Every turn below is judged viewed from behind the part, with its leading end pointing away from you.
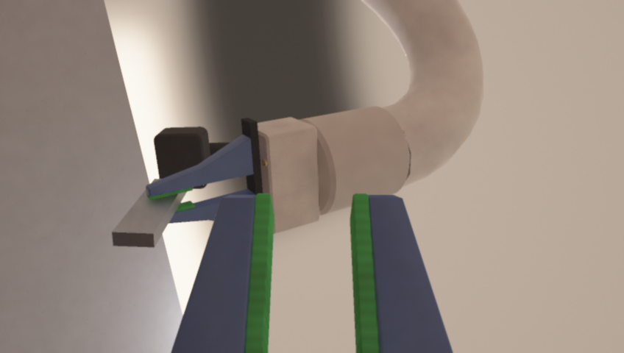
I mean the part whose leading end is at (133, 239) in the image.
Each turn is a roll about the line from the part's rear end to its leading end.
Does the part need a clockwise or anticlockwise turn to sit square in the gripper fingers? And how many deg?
clockwise, 5°
